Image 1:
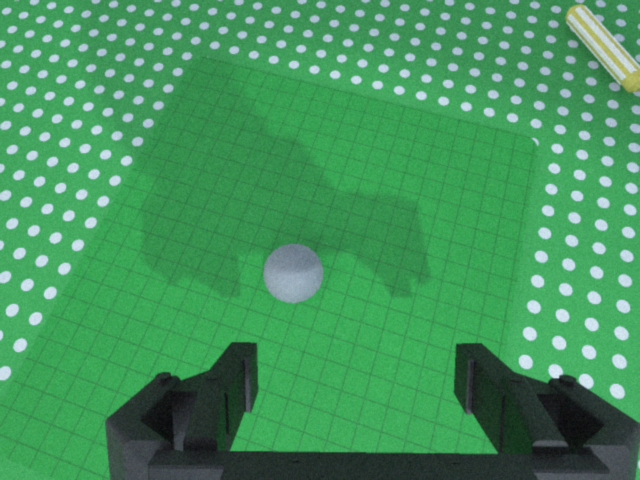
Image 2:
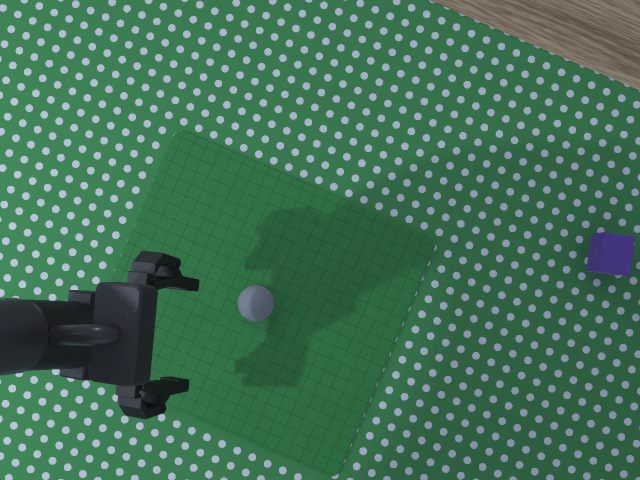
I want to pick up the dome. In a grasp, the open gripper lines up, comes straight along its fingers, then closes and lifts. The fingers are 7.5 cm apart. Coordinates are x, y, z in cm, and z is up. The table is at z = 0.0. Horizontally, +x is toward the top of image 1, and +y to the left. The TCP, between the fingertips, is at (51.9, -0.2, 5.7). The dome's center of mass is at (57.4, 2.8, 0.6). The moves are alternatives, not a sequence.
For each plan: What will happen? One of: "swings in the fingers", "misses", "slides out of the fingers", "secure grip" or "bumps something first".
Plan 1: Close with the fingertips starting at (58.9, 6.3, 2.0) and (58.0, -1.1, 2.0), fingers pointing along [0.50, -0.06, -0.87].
slides out of the fingers
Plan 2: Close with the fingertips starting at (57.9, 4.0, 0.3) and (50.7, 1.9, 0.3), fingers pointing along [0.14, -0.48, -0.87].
bumps something first
